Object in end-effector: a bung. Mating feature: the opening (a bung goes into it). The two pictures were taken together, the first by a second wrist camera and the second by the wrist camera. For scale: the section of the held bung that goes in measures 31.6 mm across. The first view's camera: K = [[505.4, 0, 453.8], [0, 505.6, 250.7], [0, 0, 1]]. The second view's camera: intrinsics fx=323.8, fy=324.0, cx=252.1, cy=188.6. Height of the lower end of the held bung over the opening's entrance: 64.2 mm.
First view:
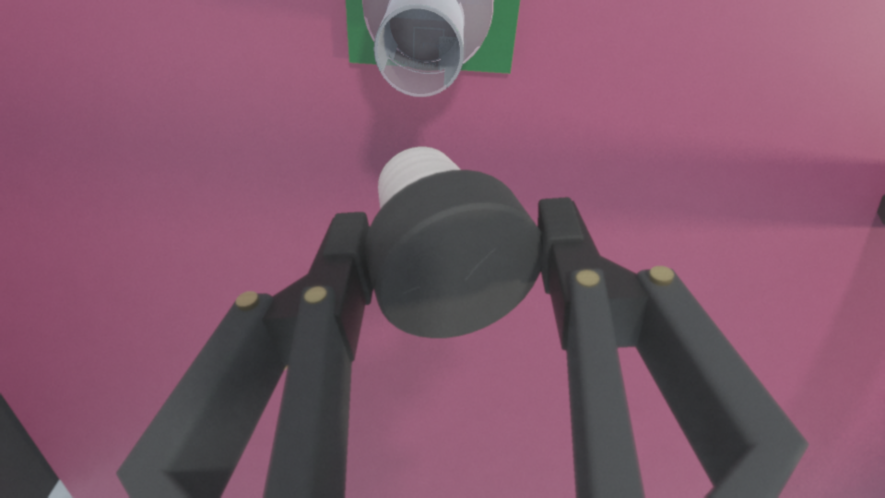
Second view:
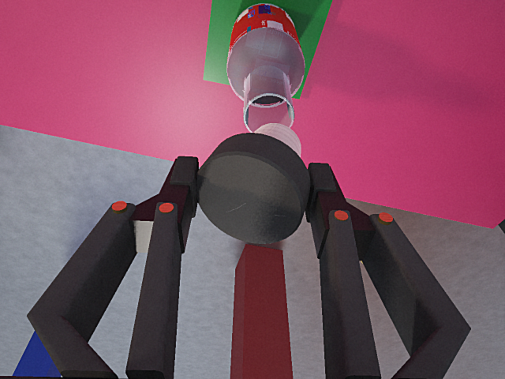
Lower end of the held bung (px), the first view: (417, 183)
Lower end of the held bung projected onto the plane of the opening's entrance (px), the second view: (270, 88)
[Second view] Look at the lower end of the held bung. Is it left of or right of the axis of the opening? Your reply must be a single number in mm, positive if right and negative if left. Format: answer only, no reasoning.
+2.8
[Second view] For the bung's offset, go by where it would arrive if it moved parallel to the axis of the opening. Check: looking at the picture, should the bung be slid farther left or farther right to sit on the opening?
Farther left
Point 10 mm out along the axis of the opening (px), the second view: (269, 125)
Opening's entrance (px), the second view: (268, 117)
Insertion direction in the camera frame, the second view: [0.00, -0.67, 0.74]
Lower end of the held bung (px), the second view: (276, 146)
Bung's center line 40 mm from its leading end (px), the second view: (251, 194)
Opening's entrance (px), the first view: (418, 53)
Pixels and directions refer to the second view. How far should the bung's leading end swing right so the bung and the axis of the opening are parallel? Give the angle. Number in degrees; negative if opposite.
-17
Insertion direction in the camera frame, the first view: [0.00, -0.61, 0.79]
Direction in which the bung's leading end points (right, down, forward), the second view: [0.30, -0.57, 0.76]
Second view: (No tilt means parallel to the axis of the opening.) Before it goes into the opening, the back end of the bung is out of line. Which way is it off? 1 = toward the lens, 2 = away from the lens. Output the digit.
1
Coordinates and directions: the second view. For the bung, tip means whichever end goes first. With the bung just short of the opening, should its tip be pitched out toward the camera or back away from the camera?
Out toward the camera
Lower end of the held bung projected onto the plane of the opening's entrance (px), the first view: (426, 104)
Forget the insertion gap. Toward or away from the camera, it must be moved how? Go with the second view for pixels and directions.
Away from the camera
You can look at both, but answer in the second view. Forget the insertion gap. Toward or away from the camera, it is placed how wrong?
Too much toward the camera
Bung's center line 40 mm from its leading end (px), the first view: (457, 264)
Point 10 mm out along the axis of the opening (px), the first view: (417, 61)
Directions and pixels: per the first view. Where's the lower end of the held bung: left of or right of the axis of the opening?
Right
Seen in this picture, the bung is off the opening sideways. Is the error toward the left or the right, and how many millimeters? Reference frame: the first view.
Toward the right, 6.2 mm
